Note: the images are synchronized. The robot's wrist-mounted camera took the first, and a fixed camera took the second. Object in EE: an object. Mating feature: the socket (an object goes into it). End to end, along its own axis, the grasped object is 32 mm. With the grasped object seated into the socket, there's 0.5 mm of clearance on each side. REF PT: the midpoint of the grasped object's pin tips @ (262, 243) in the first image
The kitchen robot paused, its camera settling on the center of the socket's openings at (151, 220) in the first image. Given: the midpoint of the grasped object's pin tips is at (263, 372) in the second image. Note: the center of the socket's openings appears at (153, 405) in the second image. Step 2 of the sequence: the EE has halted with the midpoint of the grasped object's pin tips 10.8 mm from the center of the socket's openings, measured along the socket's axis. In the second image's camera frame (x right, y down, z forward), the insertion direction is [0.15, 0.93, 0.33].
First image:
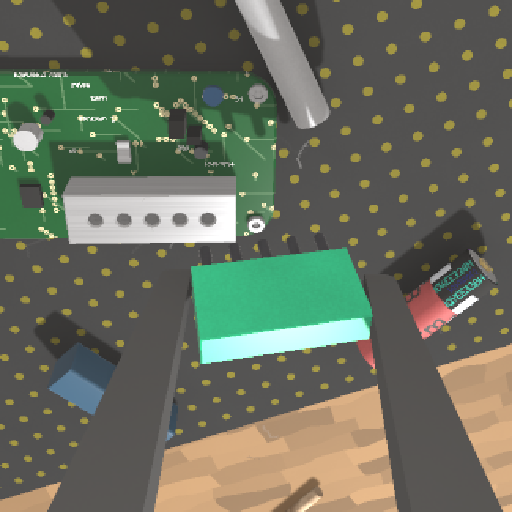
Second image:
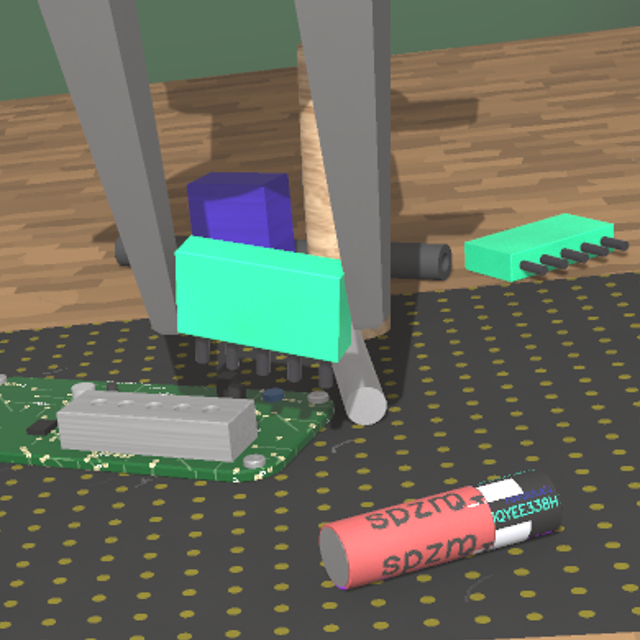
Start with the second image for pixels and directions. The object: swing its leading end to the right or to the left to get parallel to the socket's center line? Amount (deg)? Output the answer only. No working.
4° right

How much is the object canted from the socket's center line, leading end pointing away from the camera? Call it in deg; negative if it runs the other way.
11

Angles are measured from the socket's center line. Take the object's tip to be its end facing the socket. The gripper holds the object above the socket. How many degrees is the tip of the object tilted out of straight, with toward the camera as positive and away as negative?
-11°

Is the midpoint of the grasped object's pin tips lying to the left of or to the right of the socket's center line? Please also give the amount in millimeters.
28 mm right

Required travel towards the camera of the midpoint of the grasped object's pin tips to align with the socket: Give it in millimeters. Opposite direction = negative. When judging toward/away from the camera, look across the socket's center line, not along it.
-15
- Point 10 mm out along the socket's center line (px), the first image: (147, 240)
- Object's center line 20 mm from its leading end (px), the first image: (277, 299)
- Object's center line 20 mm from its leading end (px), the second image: (262, 300)
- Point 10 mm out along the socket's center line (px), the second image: (149, 369)
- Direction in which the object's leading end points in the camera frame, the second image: [0.09, 0.85, 0.52]
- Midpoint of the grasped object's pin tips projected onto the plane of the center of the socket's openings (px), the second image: (267, 413)
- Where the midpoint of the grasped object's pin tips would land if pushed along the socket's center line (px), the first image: (261, 221)

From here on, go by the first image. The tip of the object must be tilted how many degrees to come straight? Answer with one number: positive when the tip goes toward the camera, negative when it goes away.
-8°

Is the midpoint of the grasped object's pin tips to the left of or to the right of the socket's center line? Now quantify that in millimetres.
31 mm right

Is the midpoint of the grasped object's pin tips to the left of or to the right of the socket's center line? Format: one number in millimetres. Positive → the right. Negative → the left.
31
